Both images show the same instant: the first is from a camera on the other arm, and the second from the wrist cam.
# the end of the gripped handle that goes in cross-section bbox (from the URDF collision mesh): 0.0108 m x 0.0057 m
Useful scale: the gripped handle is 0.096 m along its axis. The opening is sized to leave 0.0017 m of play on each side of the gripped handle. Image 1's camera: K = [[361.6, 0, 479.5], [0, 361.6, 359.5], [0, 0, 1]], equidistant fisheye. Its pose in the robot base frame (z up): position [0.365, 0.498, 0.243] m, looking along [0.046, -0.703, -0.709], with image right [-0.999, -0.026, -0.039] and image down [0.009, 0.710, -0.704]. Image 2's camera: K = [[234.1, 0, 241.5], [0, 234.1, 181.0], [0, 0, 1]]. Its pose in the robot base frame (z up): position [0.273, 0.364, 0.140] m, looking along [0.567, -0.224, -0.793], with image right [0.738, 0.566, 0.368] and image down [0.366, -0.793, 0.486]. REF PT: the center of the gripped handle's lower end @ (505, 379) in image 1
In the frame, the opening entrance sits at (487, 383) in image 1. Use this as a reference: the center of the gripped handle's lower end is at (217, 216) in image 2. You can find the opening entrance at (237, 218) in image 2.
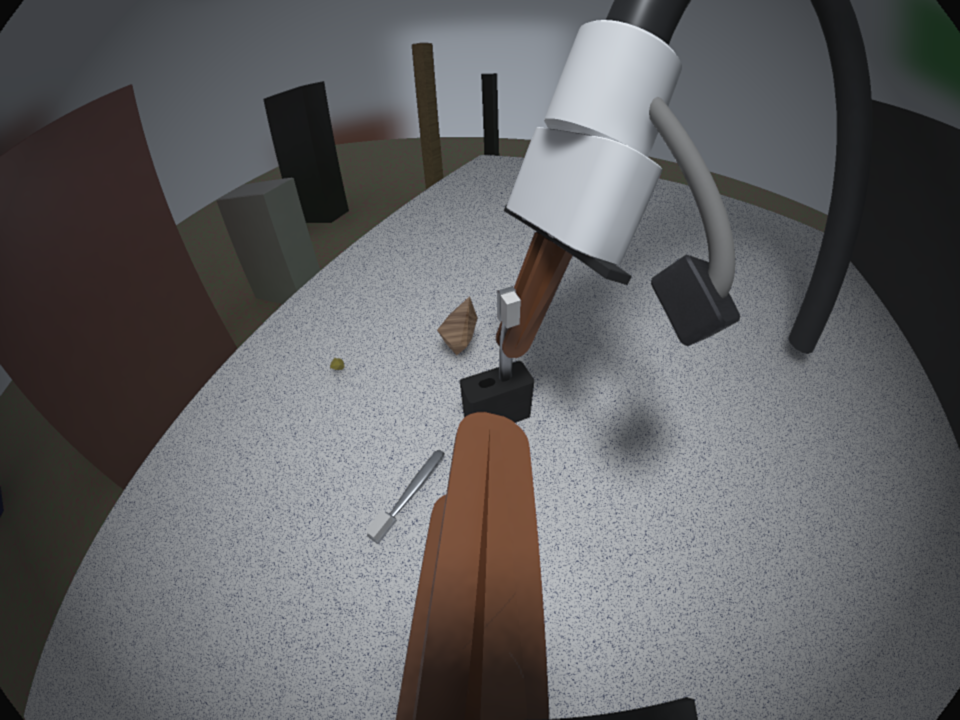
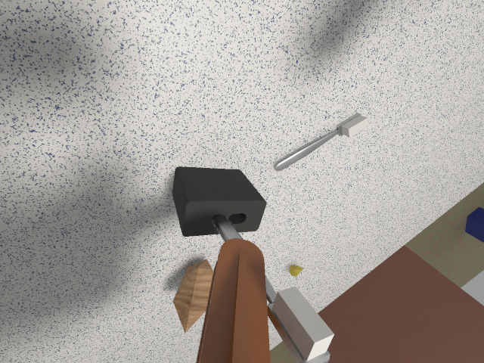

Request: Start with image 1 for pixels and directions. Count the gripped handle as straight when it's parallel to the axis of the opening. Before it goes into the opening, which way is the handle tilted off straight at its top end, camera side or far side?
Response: Camera side

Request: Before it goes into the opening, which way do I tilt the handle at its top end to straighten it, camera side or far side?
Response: Far side

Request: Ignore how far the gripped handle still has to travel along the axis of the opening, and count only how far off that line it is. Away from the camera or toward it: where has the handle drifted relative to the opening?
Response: Away from it

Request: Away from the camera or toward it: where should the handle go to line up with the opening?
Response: Toward it

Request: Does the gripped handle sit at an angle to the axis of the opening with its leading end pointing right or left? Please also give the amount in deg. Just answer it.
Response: Right, 0.4°
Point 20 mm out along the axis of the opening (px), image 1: (486, 366)
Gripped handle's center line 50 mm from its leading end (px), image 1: (505, 338)
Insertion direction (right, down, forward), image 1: [0.04, 0.70, 0.71]
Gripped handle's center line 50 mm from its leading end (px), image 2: (253, 269)
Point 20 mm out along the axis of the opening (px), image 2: (248, 238)
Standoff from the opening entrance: 0.5 mm
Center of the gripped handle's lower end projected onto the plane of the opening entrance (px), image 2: (217, 216)
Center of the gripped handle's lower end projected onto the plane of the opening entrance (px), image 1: (505, 379)
